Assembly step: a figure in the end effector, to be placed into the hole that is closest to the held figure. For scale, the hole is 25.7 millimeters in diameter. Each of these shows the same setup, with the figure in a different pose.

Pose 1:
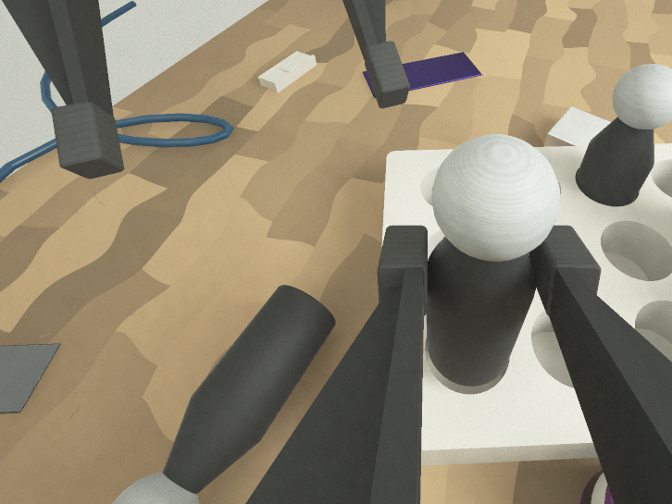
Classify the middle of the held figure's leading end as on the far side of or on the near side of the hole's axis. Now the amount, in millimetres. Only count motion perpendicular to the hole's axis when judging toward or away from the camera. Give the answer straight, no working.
0 mm
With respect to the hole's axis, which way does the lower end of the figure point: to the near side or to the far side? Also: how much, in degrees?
0 deg
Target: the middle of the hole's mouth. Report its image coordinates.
(467, 347)

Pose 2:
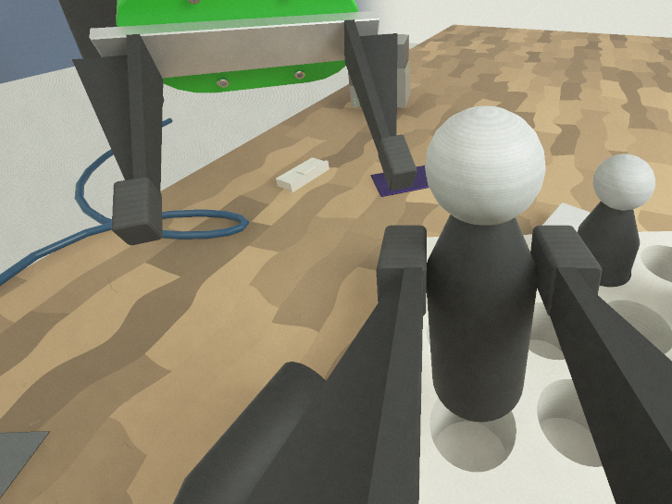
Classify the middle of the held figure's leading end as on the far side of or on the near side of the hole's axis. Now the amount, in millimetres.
0 mm
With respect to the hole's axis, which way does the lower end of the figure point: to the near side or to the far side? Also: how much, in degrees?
2 deg to the far side
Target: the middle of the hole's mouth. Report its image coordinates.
(472, 423)

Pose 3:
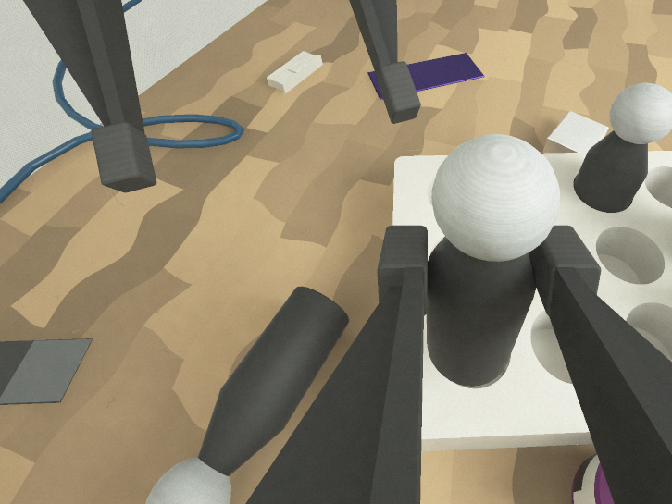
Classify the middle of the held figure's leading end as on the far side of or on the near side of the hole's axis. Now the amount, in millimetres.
5 mm to the near side
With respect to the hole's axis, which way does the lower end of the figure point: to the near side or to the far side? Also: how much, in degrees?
2 deg to the near side
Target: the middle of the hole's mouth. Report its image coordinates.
(472, 346)

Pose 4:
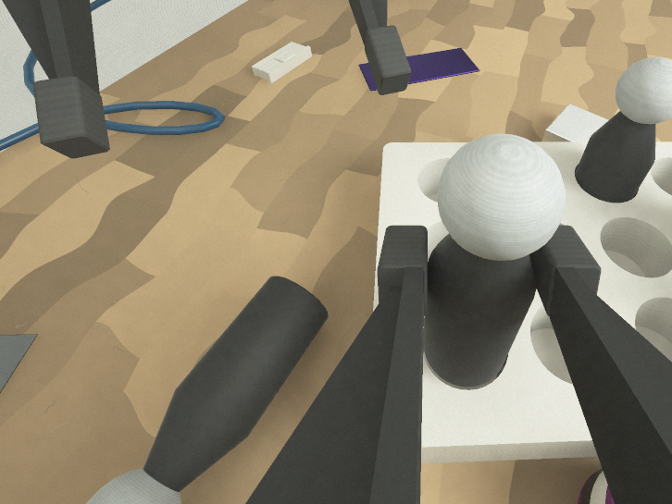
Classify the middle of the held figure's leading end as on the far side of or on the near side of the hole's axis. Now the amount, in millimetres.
0 mm
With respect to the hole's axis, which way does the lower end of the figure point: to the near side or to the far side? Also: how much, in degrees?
0 deg
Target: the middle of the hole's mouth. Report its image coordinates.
(464, 342)

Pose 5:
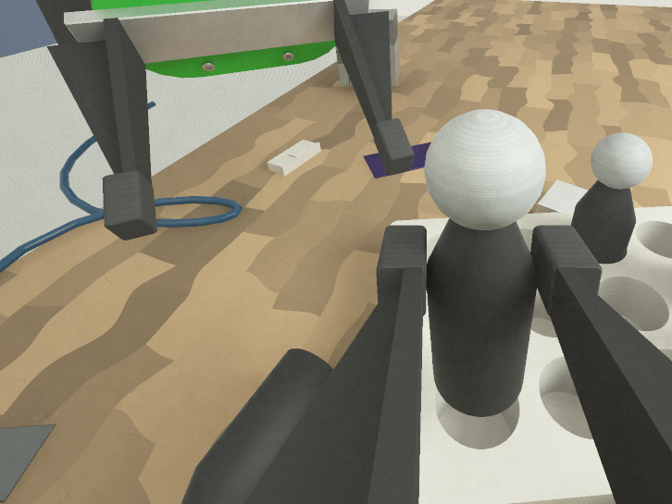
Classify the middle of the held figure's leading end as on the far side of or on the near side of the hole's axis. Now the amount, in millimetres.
2 mm to the near side
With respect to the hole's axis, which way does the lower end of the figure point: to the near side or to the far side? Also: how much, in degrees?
1 deg to the far side
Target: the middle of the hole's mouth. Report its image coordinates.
(477, 402)

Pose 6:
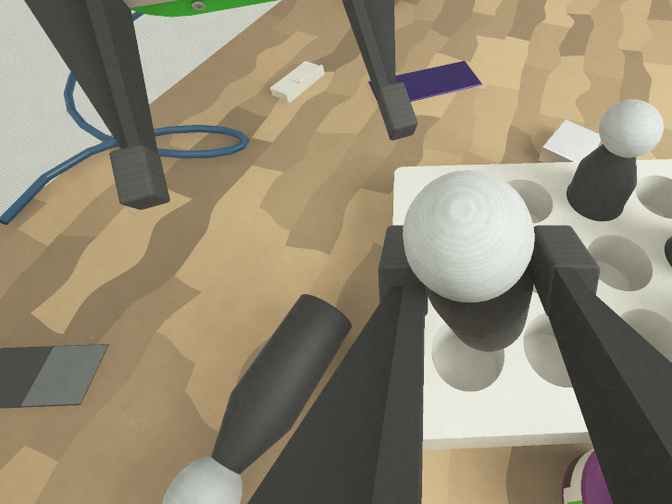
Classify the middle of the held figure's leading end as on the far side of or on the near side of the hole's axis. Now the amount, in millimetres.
6 mm to the far side
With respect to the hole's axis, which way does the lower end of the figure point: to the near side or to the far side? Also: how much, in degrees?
14 deg to the far side
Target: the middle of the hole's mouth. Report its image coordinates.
(467, 351)

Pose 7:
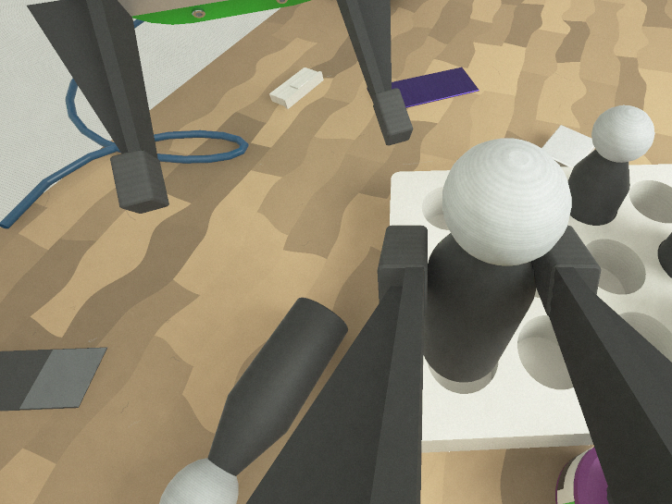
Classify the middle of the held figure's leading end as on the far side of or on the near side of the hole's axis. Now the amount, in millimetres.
5 mm to the near side
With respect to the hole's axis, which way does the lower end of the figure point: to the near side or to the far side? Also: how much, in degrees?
1 deg to the near side
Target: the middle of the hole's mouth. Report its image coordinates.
(462, 353)

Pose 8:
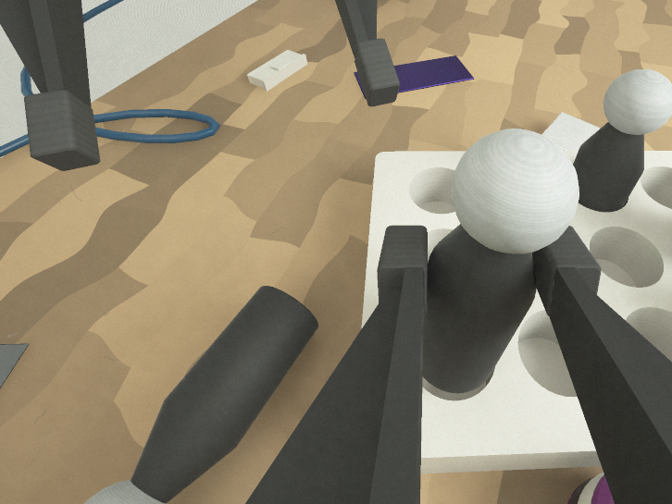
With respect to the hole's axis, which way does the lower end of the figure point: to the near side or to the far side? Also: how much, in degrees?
3 deg to the near side
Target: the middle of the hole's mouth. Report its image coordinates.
(452, 352)
